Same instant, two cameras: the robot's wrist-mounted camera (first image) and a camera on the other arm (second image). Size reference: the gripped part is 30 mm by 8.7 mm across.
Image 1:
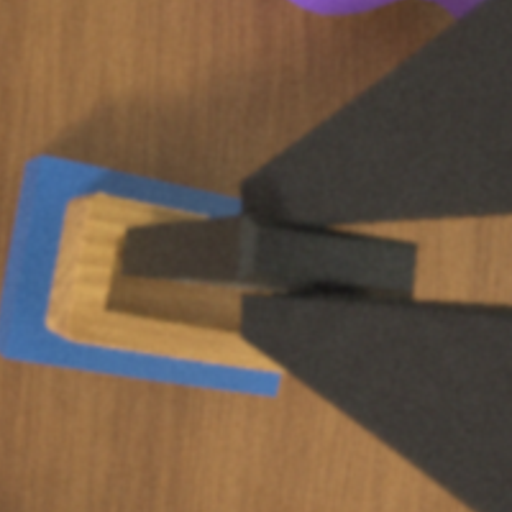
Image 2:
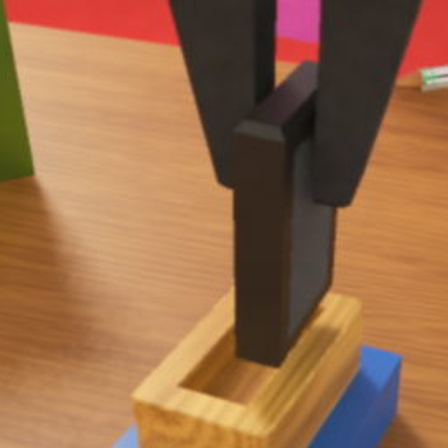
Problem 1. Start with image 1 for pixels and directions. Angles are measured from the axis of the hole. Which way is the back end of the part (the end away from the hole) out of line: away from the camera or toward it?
Away from the camera
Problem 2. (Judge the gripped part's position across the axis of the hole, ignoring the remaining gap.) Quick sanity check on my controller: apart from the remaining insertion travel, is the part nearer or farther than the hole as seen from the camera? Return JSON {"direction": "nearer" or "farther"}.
{"direction": "nearer"}
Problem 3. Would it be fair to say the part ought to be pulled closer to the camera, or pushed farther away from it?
pushed
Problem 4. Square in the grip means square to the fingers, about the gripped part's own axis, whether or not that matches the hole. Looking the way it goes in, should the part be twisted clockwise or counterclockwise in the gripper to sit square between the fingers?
It should be twisted counterclockwise in the gripper.
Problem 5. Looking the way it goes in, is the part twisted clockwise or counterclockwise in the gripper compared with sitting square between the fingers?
It's twisted clockwise in the gripper.
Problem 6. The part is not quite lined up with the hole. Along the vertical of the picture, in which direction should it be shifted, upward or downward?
Downward
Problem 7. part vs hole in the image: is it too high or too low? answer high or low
high
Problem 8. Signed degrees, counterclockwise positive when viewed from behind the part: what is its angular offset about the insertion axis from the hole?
+4
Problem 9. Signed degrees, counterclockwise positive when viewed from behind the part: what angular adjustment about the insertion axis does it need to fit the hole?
-4
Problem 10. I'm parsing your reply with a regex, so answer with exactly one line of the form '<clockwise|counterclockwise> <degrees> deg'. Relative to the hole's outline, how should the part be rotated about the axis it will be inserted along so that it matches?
clockwise 4 deg
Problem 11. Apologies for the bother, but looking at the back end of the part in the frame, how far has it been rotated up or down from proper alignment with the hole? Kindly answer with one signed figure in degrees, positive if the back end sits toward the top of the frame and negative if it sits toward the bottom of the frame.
+2°
